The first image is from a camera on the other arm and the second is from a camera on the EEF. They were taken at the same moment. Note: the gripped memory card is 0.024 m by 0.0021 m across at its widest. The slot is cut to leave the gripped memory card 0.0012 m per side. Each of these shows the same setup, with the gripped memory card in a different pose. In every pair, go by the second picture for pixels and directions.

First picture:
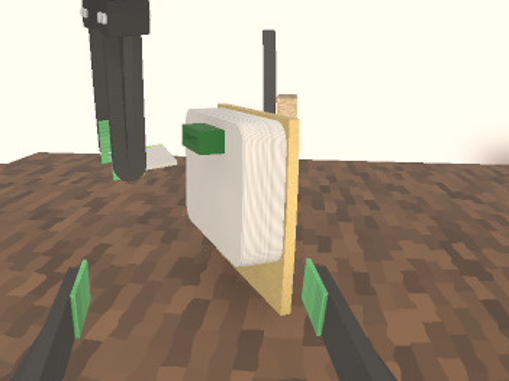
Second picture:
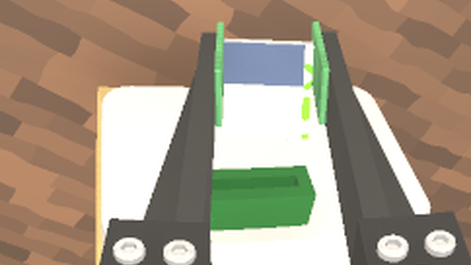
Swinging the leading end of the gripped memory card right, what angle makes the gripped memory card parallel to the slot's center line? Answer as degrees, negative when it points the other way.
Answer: -7.5
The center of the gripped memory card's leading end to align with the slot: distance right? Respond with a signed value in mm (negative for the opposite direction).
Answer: -0.9
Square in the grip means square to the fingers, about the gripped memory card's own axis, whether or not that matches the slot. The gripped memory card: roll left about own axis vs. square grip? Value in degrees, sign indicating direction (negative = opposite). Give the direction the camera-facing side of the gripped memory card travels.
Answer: 5.2
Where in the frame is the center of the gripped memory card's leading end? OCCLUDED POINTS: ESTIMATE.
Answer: (266, 136)
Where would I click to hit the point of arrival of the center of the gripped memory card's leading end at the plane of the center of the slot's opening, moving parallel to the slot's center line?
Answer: (261, 162)

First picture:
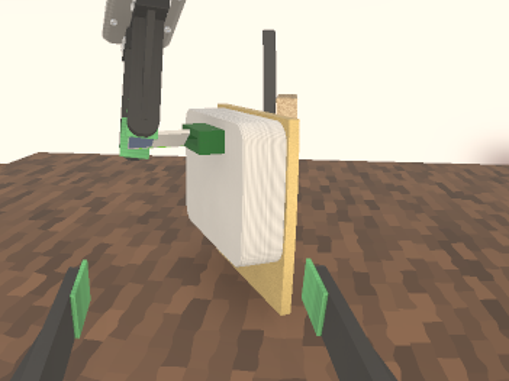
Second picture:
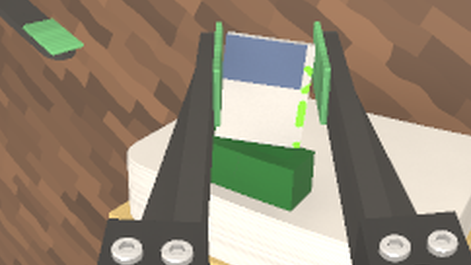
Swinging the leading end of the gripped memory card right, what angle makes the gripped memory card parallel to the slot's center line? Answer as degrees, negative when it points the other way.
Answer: 4.9
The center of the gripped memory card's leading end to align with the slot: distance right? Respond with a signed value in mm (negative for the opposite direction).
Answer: -1.7
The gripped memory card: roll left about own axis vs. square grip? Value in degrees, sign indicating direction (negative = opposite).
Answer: 7.0
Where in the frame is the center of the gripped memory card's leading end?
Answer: (257, 141)
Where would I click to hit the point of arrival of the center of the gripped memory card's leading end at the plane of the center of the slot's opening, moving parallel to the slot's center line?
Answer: (257, 146)

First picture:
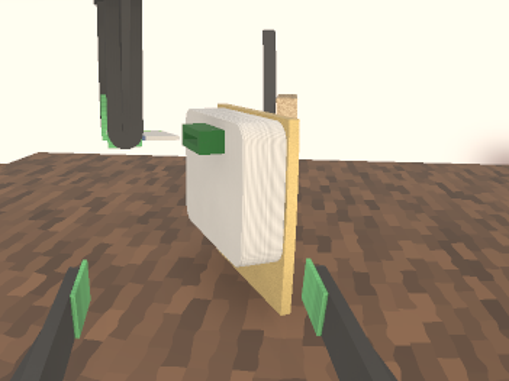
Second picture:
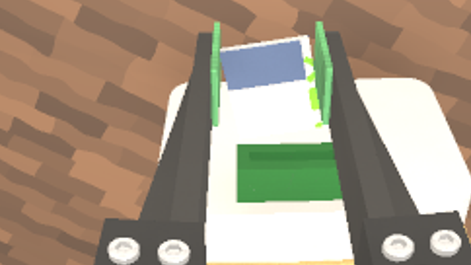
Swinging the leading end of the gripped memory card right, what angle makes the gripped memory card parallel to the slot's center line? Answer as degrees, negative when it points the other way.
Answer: -9.7
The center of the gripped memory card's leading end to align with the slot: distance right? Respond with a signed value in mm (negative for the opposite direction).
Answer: 3.8
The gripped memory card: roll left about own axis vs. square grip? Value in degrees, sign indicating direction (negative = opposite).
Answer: -0.4
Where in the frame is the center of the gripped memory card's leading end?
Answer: (281, 131)
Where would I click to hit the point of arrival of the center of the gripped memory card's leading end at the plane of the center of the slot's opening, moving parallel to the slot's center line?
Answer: (279, 162)

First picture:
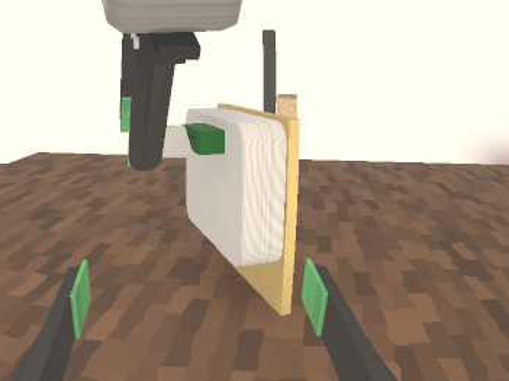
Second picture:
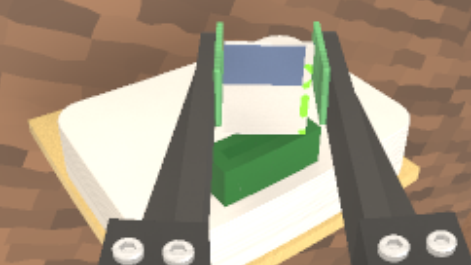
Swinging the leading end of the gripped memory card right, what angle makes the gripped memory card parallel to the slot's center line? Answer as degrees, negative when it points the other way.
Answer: 1.2
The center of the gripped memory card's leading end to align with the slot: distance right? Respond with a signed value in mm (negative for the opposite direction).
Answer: -0.4
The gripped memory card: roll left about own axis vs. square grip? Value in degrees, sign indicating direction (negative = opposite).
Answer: 0.1
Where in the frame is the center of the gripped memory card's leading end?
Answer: (263, 132)
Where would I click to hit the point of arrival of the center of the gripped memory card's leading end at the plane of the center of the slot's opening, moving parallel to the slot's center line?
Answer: (263, 133)

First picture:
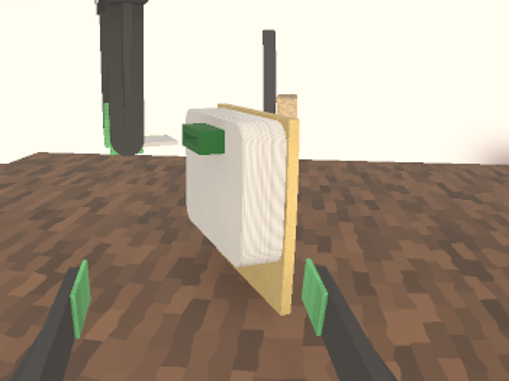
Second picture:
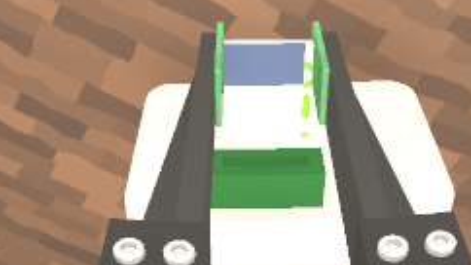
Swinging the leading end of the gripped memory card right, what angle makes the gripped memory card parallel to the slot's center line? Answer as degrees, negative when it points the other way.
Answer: 0.0
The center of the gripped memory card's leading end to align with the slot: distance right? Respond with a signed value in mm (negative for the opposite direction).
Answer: 0.0
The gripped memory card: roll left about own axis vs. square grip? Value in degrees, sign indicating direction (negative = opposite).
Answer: 0.0
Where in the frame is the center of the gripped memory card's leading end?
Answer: (266, 136)
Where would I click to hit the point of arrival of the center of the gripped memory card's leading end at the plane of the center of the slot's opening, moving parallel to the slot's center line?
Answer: (265, 161)

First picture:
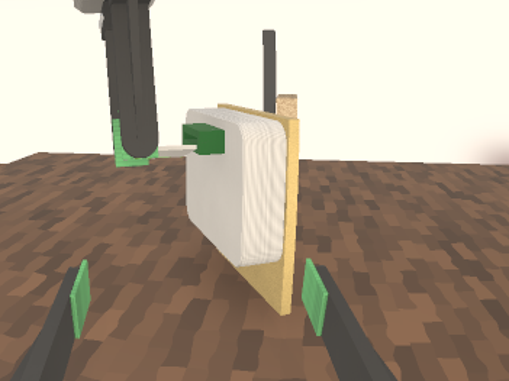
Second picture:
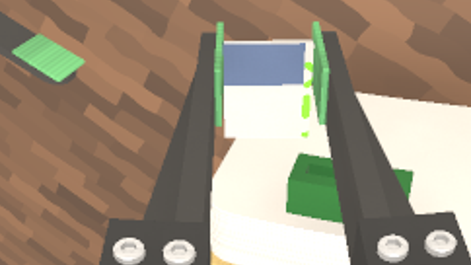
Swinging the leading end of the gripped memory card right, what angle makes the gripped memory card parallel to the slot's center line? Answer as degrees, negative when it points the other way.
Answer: 0.1
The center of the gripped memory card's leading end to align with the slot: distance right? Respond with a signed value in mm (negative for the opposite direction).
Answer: 25.3
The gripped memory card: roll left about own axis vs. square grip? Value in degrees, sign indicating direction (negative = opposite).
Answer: 0.0
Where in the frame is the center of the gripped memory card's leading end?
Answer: (266, 135)
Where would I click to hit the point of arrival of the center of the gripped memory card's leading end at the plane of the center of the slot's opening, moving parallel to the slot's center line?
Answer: (265, 155)
